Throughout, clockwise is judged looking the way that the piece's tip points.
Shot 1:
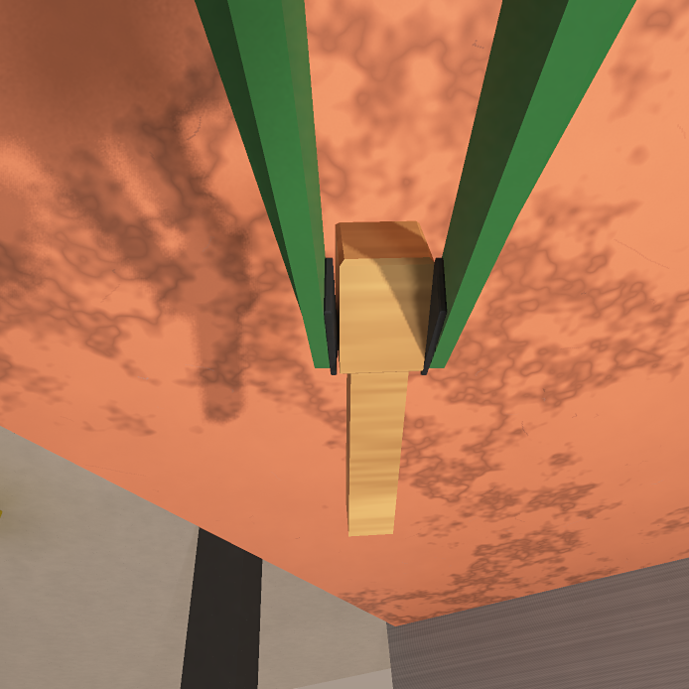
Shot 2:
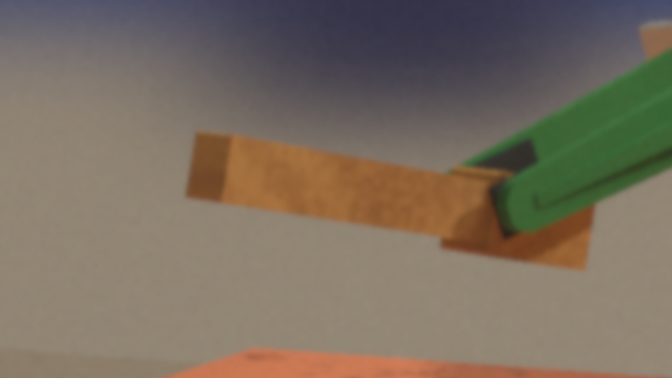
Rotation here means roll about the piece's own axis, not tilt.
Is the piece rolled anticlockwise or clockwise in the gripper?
Anticlockwise
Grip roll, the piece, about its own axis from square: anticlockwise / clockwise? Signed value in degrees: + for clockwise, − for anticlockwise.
-4
